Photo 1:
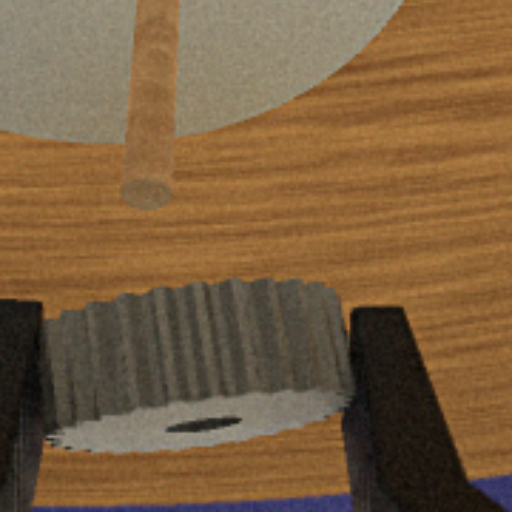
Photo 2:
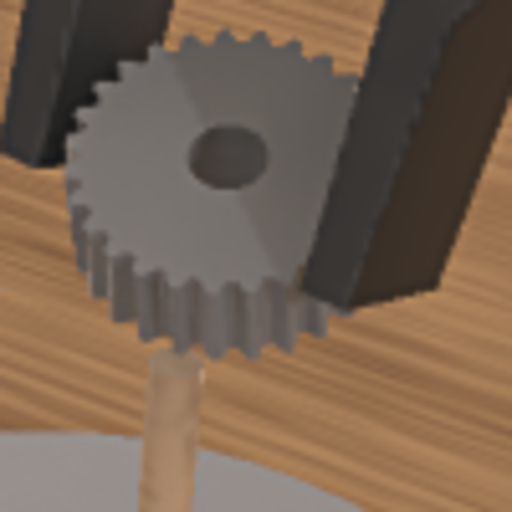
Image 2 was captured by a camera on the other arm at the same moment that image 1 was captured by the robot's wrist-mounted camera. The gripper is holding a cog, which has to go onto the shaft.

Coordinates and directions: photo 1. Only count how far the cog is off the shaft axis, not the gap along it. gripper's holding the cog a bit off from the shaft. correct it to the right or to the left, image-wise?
to the left

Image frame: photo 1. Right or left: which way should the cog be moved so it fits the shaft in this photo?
left

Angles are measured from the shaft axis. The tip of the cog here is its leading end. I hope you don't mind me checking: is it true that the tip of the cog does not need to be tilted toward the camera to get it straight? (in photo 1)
Yes

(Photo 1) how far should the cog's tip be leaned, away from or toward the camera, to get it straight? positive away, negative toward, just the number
+22°

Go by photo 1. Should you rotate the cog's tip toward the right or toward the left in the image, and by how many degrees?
Toward the right, 10°
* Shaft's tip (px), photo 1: (146, 194)
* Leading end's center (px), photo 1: (187, 321)
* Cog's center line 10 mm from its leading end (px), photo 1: (203, 422)
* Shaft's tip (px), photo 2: (176, 362)
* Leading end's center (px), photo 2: (230, 227)
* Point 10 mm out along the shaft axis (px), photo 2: (184, 270)
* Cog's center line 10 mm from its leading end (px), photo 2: (228, 159)
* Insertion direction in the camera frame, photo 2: [-0.02, 0.85, 0.53]
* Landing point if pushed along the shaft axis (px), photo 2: (216, 381)
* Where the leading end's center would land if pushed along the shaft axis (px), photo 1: (190, 195)

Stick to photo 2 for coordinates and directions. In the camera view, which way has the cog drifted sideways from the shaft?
To the right

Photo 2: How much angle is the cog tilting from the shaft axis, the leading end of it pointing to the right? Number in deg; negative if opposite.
+4
